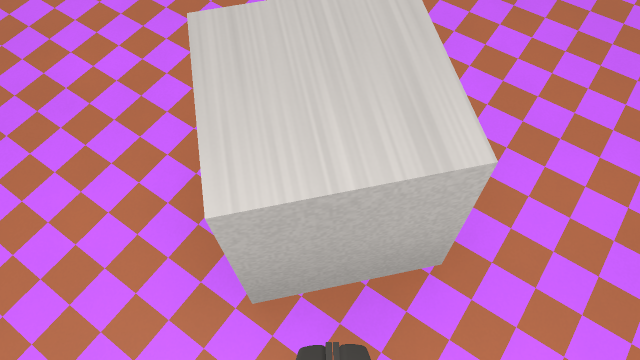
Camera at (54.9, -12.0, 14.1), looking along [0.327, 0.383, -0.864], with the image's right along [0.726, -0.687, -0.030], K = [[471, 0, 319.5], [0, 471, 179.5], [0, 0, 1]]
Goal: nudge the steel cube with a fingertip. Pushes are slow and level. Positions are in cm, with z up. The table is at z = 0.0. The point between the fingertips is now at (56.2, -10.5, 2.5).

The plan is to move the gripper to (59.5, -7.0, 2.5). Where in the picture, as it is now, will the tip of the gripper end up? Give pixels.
(329, 178)

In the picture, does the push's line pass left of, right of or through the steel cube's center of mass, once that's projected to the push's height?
Through it

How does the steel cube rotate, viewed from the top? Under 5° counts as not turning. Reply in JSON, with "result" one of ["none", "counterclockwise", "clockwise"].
{"result": "none"}

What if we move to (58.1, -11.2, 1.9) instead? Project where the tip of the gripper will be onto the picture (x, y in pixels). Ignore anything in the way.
(404, 325)
